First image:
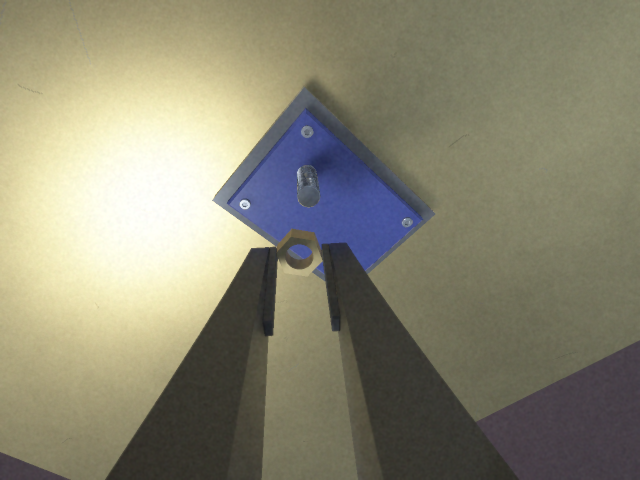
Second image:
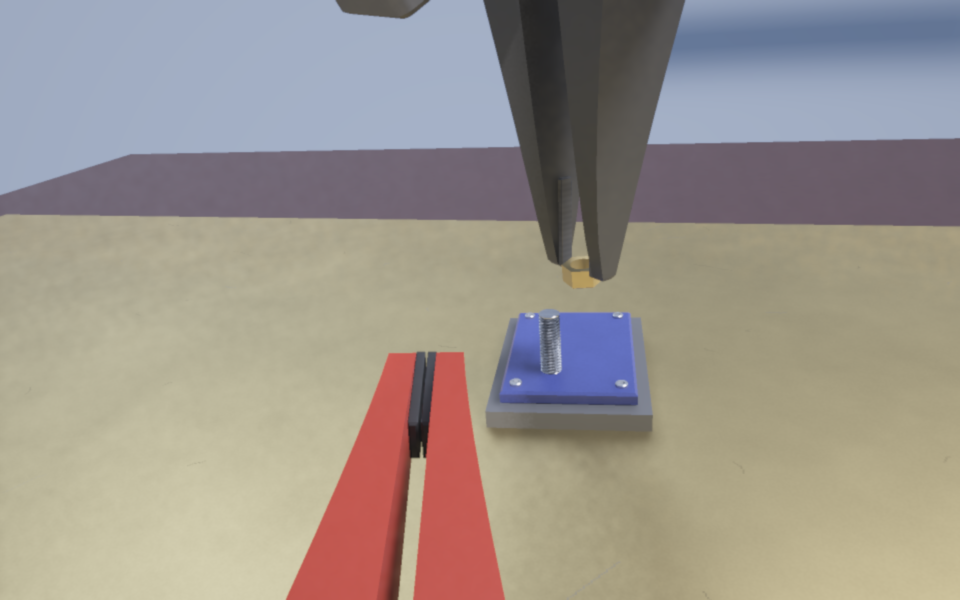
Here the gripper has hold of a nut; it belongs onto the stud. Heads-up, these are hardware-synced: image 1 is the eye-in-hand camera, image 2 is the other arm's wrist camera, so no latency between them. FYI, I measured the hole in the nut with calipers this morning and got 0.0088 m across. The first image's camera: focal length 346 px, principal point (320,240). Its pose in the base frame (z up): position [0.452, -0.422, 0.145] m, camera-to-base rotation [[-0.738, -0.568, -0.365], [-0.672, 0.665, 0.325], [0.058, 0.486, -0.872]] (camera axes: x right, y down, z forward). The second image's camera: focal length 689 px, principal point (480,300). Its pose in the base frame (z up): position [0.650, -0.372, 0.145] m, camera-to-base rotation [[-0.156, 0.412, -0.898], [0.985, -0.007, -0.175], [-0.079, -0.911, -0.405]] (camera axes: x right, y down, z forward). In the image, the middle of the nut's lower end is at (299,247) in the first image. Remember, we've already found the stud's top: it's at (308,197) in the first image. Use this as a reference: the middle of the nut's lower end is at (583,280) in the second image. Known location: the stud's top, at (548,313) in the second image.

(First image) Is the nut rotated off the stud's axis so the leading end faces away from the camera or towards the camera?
Away
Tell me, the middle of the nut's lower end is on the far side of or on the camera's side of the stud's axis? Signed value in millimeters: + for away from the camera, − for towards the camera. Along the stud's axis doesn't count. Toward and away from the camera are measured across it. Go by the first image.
13.7
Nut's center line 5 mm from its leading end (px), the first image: (299,254)
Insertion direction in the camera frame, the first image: [-0.06, -0.49, 0.87]
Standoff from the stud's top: 10.0 mm
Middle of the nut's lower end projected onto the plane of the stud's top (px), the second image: (583,305)
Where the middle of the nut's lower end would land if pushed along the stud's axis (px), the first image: (299,233)
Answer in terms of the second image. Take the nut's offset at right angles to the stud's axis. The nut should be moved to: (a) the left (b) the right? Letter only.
a
